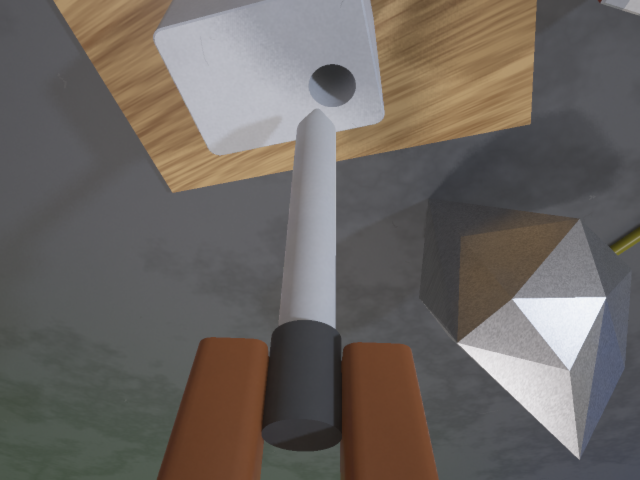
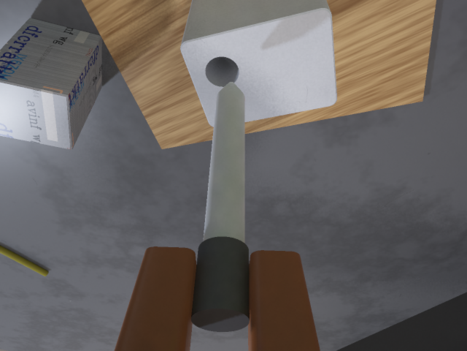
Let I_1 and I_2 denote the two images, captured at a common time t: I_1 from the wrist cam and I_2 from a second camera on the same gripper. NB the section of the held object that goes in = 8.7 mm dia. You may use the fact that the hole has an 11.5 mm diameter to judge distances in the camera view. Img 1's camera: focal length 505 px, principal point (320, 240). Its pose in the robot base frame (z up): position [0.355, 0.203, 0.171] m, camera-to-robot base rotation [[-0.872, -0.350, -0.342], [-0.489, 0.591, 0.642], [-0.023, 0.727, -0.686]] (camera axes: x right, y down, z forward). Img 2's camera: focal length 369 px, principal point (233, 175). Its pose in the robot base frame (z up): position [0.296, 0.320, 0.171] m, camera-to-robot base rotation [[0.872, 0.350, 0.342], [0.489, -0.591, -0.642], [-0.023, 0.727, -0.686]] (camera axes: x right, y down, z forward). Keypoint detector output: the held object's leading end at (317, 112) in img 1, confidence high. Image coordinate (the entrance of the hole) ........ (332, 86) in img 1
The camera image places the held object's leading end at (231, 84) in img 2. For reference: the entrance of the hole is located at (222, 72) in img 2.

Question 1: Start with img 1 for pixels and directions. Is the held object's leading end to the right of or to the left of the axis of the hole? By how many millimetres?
3.4 mm left
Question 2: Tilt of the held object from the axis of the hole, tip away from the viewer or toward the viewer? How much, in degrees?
0°
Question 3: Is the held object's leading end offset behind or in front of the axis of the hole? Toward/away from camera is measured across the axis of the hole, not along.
behind
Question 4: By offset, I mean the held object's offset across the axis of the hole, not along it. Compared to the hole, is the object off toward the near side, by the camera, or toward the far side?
Toward the far side, 1.4 mm.
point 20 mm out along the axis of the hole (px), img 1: (331, 134)
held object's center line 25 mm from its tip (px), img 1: (313, 182)
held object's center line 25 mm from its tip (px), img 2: (228, 136)
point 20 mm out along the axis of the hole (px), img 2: (219, 107)
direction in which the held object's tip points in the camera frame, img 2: [0.02, -0.73, 0.69]
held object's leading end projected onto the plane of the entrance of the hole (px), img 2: (232, 68)
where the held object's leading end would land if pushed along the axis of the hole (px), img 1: (318, 91)
